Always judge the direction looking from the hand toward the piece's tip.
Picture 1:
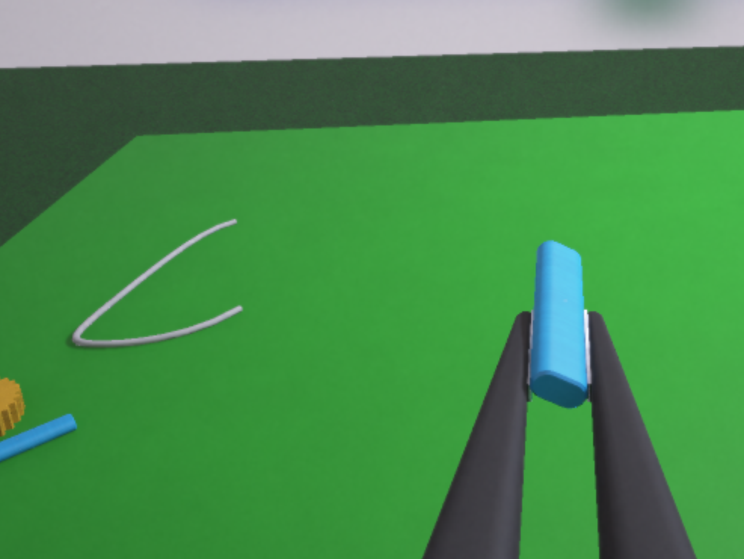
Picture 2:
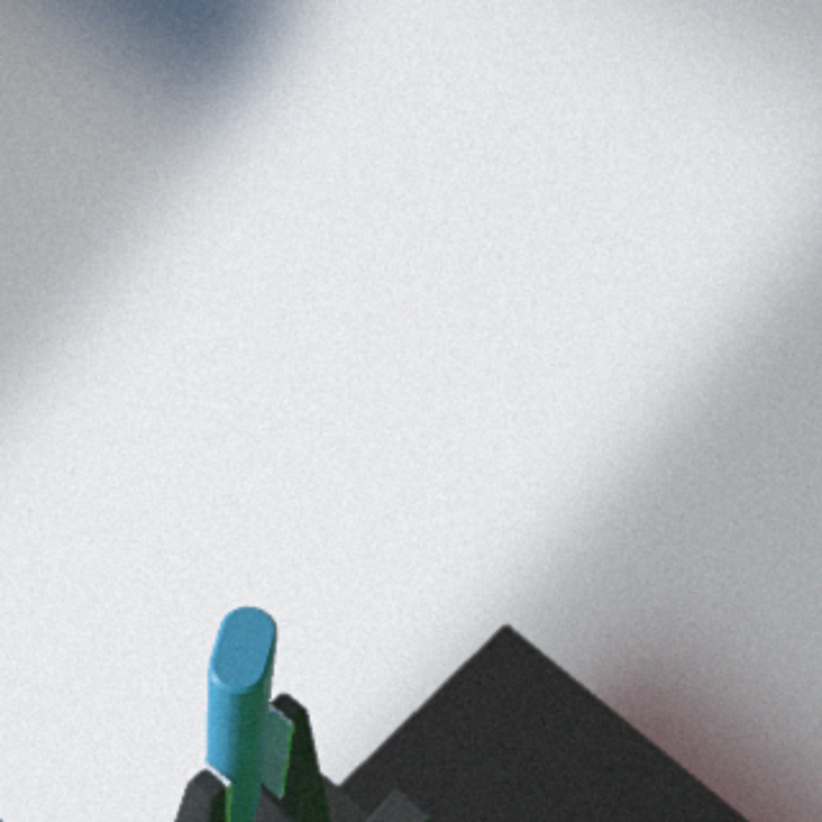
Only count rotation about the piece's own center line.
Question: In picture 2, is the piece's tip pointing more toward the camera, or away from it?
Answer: toward
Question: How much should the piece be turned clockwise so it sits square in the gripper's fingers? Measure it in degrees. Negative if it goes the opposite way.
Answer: -28.3
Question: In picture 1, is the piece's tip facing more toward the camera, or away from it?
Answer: away
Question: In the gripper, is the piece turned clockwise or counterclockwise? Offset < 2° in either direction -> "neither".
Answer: clockwise
